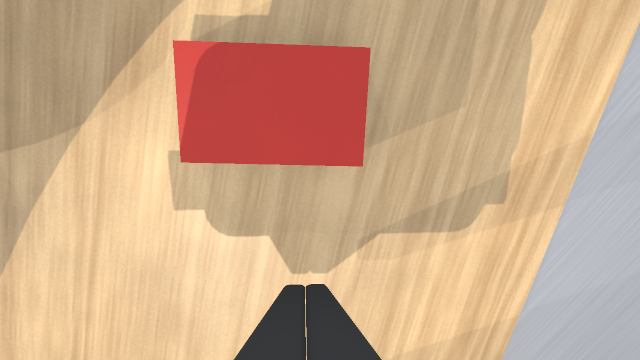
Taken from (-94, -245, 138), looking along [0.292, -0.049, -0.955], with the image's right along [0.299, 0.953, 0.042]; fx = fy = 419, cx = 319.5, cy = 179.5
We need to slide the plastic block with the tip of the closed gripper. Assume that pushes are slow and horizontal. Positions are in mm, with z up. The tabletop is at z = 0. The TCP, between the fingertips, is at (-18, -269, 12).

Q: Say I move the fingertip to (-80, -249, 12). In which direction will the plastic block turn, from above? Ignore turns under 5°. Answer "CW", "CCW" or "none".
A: CCW

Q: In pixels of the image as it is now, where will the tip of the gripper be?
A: (302, 103)

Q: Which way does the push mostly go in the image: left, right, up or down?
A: up

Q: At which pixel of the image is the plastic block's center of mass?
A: (274, 103)
